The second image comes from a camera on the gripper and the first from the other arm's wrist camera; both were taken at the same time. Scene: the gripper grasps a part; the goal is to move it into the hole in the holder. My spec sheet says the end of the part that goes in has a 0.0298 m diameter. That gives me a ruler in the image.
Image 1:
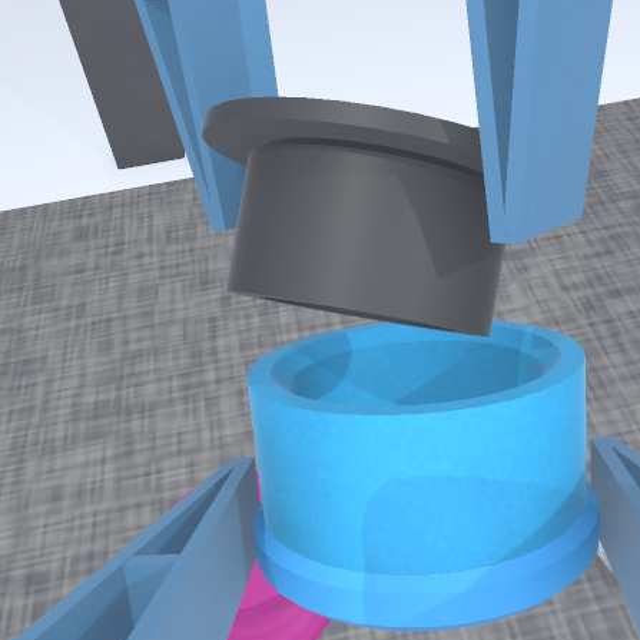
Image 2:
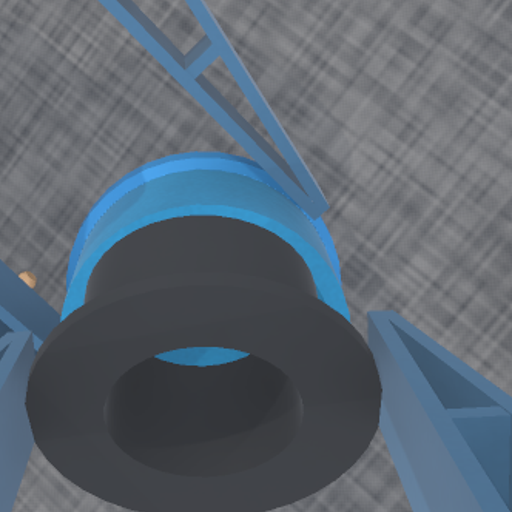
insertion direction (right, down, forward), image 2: [0.02, -0.31, 0.95]
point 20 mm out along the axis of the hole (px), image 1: (403, 193)
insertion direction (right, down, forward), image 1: [0.07, 0.96, 0.26]
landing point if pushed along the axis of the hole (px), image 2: (200, 283)
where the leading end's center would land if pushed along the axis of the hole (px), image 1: (364, 377)
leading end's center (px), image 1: (358, 314)
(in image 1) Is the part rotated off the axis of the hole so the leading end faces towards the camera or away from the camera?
towards
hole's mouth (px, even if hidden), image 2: (204, 344)
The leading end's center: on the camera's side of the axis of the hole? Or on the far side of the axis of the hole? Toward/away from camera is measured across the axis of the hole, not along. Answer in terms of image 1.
camera's side
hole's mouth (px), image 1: (414, 358)
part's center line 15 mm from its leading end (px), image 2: (202, 395)
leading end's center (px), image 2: (200, 306)
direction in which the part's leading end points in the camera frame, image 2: [0.00, -0.62, 0.78]
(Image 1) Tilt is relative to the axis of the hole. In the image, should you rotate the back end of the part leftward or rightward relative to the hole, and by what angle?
Leftward, 14°
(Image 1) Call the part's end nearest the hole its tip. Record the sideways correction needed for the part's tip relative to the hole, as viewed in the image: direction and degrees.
Right, 14°
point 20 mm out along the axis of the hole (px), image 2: (207, 418)
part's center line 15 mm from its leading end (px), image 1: (381, 182)
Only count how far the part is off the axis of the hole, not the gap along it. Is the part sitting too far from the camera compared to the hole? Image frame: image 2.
No
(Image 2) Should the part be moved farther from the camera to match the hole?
Yes
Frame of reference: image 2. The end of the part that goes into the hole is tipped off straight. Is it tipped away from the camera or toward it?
toward
